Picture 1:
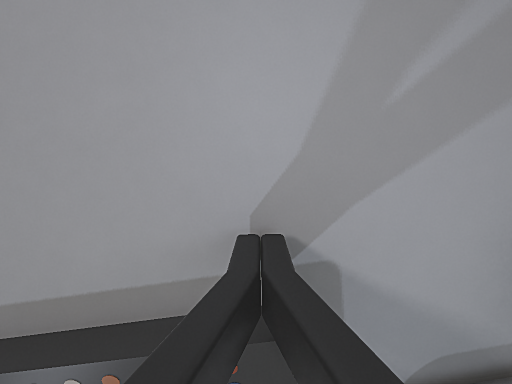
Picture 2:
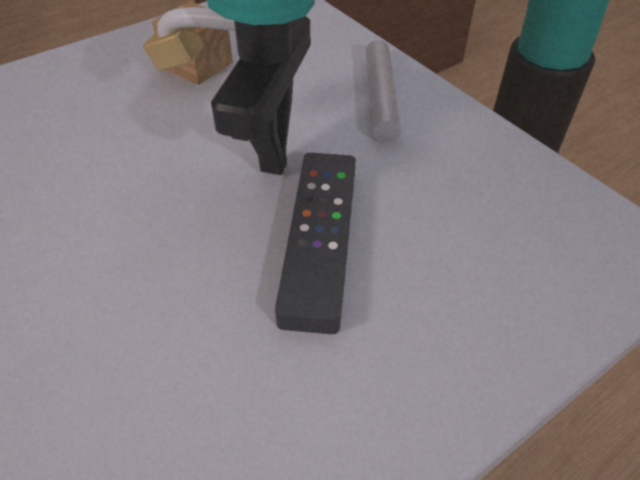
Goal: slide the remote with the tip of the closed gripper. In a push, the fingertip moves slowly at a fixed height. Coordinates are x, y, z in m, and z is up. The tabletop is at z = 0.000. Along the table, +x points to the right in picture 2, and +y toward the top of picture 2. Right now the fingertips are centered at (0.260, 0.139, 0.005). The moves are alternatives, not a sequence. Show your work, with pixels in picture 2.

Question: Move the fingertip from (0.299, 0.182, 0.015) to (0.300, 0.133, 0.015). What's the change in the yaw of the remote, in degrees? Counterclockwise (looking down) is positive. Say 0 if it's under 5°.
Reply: Center of mass: (320, 233)
Path: (316, 129) to (317, 163)
The line of the push goes through the center of mass.
That leaves almost no lever to turn it.
Answer: 0

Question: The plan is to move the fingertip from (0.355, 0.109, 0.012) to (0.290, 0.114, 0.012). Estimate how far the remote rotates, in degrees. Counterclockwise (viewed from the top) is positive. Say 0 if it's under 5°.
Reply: Center of mass: (320, 233)
Path: (380, 184) to (305, 180)
Looking along the push, its line passes 0.058 m right of the center of mass.
Pushing on the right turns it counterclockwise.
Answer: 28
